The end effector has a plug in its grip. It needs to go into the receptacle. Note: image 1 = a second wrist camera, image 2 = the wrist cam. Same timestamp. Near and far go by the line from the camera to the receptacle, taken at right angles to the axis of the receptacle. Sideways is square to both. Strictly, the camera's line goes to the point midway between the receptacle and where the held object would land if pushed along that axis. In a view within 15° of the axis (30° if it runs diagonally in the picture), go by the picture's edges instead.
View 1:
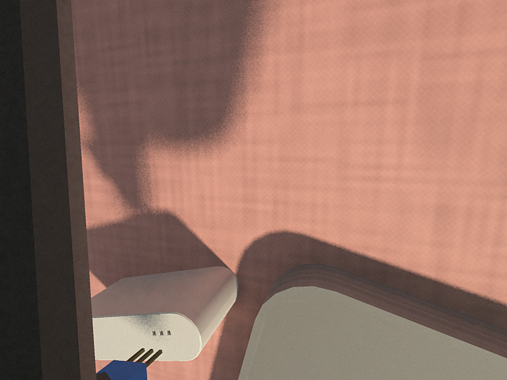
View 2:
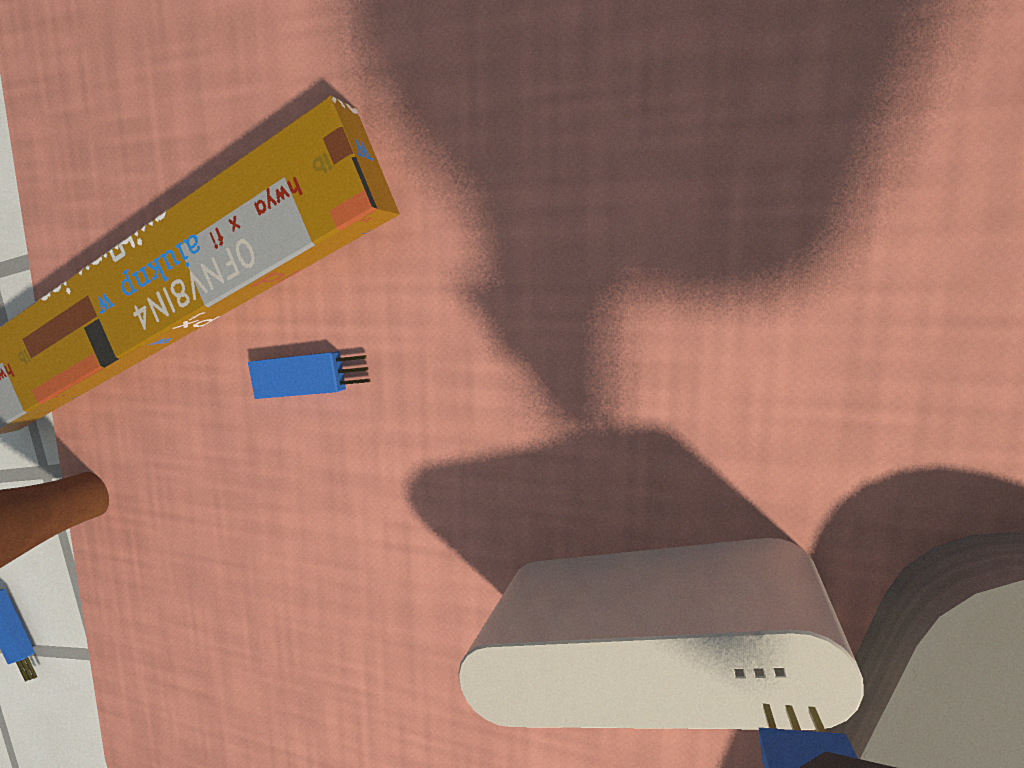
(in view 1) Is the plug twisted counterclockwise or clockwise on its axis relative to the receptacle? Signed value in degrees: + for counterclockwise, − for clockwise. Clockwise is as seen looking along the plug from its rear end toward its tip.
-7
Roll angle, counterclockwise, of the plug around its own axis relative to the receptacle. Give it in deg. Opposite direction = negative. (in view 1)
-7
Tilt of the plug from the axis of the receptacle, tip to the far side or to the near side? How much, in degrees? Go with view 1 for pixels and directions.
far side, 9°
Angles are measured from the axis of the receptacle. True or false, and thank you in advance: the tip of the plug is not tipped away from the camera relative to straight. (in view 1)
False
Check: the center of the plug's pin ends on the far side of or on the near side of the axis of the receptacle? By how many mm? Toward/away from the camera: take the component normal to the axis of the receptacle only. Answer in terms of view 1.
near side, 2.3 mm
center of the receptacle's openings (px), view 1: [160, 333]
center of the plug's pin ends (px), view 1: [152, 350]
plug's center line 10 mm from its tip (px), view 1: [121, 376]
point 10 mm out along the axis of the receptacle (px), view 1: [134, 360]
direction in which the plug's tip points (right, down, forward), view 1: [0.28, 0.01, 0.96]
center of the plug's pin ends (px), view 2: [788, 708]
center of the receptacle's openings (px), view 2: [759, 673]
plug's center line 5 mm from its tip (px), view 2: [797, 732]
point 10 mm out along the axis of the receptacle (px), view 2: [768, 728]
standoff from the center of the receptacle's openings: 6.8 mm
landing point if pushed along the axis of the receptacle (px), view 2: [780, 671]
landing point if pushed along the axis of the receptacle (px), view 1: [168, 332]
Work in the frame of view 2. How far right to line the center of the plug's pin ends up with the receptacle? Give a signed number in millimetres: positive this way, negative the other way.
-2.7
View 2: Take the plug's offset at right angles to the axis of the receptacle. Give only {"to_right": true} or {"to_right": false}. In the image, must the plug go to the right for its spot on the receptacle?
{"to_right": false}
